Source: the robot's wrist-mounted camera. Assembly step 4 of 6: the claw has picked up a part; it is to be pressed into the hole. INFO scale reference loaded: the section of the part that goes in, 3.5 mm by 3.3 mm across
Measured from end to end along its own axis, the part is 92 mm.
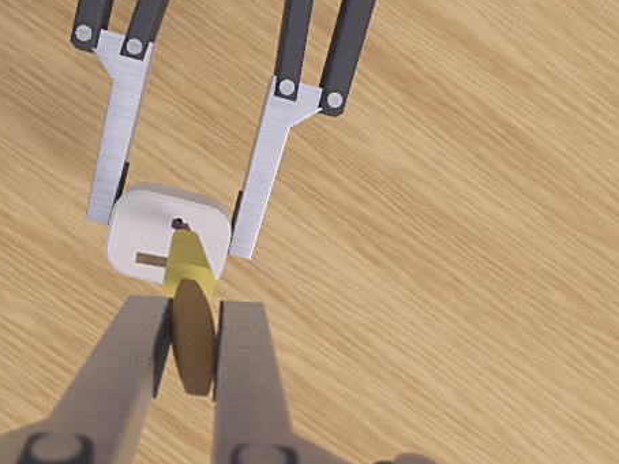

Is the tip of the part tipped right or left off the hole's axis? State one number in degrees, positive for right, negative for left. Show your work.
Tip at [184, 228]
50 mm back along its center line: [189, 288]
If it were straight, that would be at [170, 285]
The difference has a component of 18.3 px right
At about 4.82 px/mm, that's 18.3 / 4.82 = 3.8 mm
Its back end leans asin(3.8 / 50) = 4° that way, so its tip points left
=> -4
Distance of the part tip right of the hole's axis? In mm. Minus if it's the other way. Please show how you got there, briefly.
Tip at [184, 228], hole at [177, 224]
Gap along the axis ≈ 2.1 mm
Pushed straight in, it lands at [185, 226]
Its miss has a component of 7.4 px right
Scale that way ≈ 3.48 px/mm
Offset = 7.4 / 3.48 = 2.1 mm
=> 2.1
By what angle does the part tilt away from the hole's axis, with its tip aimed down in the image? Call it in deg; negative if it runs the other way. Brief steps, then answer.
Tip at [184, 228]
50 mm back along its center line: [189, 288]
If it were straight, that would be at [170, 285]
The difference has a component of 4.1 px down in the image
At about 4.6 px/mm, that's 4.1 / 4.6 = 0.9 mm
Its back end leans asin(0.9 / 50) = 1° that way, so its tip points up in the image
=> -1
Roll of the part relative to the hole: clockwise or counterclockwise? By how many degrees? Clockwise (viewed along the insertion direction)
Unclear from this view: probably between 15 degrees clockwise and 13 degrees counterclockwise. I'd look again from closer, or from another side.
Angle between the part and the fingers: 6 degrees
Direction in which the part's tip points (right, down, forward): [-0.12, -0.20, 0.97]
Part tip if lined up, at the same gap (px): [177, 226]
